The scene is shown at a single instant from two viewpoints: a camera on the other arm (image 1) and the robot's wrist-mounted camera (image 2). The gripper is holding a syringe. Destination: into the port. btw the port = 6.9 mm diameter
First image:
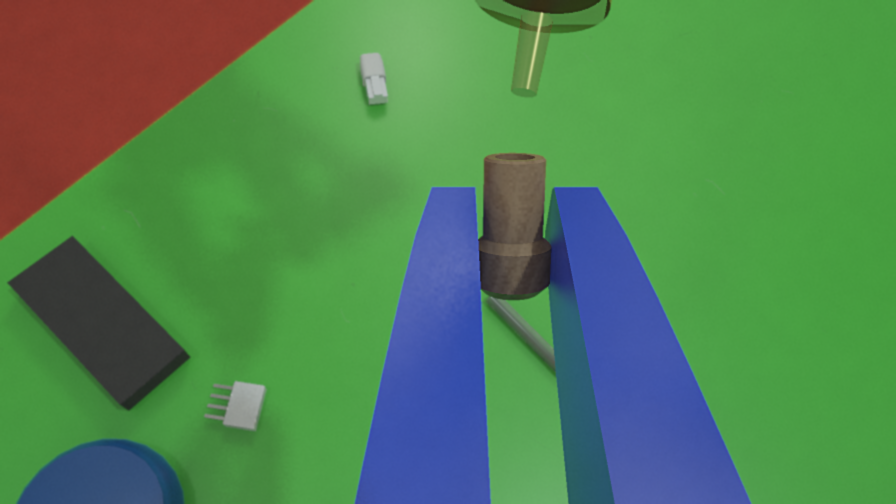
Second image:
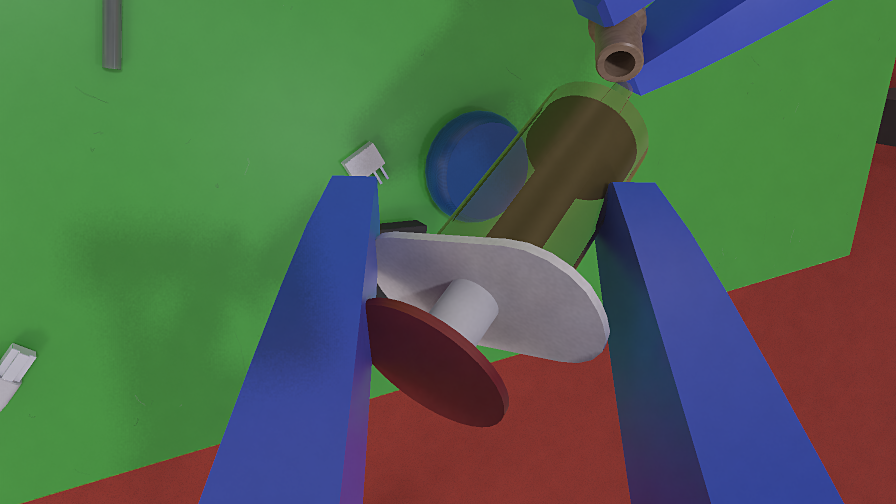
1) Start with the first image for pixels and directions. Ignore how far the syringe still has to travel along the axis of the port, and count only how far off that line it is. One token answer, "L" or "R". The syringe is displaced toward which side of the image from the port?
R

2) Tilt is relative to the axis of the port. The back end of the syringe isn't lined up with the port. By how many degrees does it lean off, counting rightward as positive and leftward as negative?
+8.3°

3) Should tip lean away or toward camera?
away

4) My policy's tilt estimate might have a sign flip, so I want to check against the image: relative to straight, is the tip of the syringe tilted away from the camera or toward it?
The tip is tilted toward the camera.

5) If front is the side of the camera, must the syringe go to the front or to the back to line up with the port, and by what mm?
To the back, 1 mm.
